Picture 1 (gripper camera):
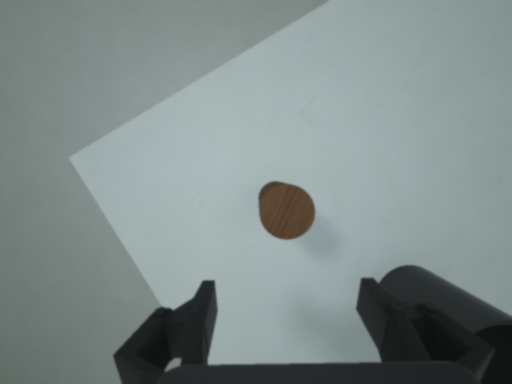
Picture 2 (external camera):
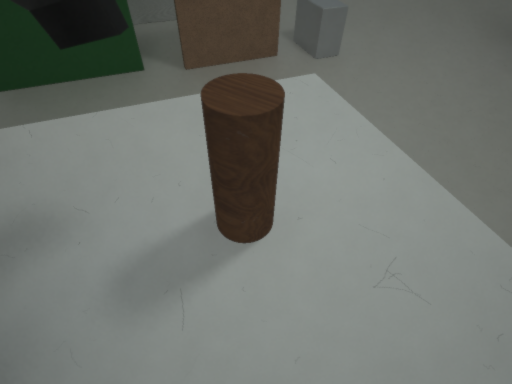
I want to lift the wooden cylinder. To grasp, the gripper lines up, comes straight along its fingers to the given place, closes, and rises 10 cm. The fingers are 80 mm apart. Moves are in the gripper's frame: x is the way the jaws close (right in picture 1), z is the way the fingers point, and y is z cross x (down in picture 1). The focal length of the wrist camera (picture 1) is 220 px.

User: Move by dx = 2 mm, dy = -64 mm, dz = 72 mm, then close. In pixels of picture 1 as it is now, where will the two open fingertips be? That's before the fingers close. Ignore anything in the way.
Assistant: (228, 159) and (331, 157)

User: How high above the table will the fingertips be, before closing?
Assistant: 81 mm

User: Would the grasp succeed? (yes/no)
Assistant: no

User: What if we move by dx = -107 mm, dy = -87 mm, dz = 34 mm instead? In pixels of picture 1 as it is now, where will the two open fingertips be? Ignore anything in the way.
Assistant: (32, 136) and (168, 133)

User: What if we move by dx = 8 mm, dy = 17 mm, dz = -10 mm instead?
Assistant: (230, 335) and (377, 333)

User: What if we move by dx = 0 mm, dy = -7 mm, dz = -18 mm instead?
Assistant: (208, 314) and (377, 312)

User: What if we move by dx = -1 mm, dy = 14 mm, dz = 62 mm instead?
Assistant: (229, 252) and (323, 251)
